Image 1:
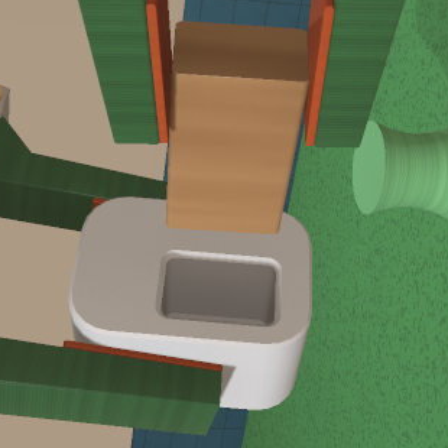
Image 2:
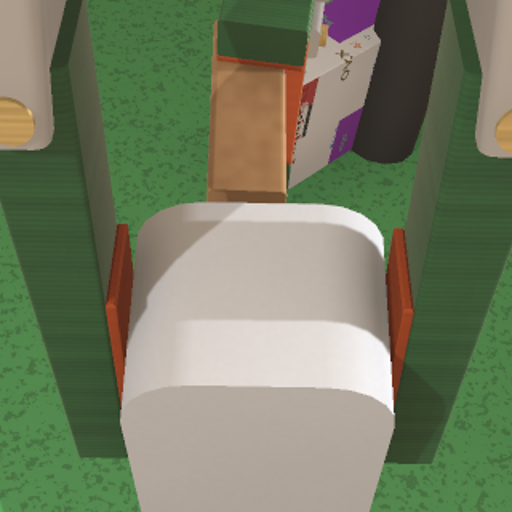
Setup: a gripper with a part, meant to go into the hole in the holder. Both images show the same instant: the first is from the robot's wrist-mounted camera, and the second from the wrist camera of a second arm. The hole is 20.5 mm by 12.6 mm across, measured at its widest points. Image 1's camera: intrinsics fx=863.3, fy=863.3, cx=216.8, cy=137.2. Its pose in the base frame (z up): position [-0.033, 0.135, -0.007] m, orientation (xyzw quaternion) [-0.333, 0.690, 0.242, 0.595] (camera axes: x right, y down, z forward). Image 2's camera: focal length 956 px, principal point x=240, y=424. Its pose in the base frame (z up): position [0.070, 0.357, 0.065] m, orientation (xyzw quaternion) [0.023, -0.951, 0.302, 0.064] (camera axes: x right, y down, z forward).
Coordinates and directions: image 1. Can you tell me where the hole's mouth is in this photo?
x=219, y=287
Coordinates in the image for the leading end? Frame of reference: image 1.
x=223, y=205
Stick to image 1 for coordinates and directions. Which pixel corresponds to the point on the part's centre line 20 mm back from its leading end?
x=232, y=126
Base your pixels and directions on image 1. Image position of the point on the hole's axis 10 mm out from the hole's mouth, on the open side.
x=222, y=256
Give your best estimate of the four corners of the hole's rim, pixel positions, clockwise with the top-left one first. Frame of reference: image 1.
x=167, y=253, x=276, y=263, x=275, y=322, x=159, y=312
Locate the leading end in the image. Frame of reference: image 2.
x=244, y=235
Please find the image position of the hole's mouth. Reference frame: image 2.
x=286, y=330
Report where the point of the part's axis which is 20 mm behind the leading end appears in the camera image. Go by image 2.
x=245, y=138
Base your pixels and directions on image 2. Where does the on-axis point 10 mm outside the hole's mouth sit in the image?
x=286, y=273
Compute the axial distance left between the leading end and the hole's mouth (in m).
0.0163 m
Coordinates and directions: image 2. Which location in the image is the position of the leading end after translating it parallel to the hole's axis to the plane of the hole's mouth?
x=241, y=326
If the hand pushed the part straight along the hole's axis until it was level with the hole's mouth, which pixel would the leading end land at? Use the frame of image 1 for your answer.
x=218, y=257
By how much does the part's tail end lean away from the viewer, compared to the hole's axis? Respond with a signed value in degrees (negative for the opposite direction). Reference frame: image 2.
1
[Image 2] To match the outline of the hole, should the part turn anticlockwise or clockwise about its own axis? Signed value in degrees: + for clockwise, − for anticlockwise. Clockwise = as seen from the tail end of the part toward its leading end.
2
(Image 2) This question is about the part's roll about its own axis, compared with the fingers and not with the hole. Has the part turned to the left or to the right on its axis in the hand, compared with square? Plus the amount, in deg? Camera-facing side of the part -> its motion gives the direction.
0°
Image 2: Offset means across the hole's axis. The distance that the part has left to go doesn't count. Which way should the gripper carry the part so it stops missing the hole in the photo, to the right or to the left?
It should carry it to the right.
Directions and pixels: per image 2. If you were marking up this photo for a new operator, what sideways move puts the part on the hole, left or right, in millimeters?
Right, 6.3 mm
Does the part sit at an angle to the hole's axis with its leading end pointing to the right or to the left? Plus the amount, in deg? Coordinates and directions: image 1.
left, 1°
